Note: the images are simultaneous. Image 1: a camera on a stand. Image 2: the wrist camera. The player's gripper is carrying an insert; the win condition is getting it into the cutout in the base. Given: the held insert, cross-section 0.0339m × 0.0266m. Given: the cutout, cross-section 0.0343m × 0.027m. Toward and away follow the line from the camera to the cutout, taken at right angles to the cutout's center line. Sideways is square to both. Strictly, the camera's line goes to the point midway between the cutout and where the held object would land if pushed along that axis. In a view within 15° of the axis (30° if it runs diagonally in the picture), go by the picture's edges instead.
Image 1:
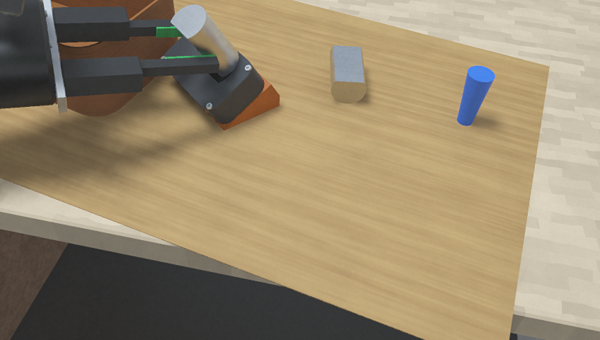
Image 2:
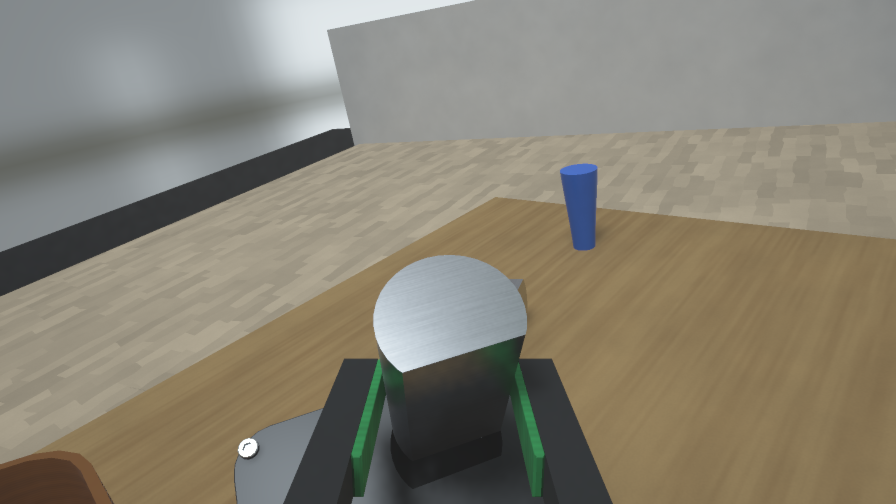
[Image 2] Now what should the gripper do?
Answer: Shift the insert 6.3 mm toward the camera. Then slide it straight in.
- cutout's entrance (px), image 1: [217, 67]
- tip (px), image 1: [221, 61]
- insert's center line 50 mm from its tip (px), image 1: [193, 28]
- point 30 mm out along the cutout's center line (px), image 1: [201, 48]
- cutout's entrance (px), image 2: [446, 440]
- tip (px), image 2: [446, 415]
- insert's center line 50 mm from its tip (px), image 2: [449, 335]
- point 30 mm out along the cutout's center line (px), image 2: [446, 402]
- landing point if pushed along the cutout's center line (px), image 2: [446, 420]
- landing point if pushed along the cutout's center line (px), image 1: [223, 64]
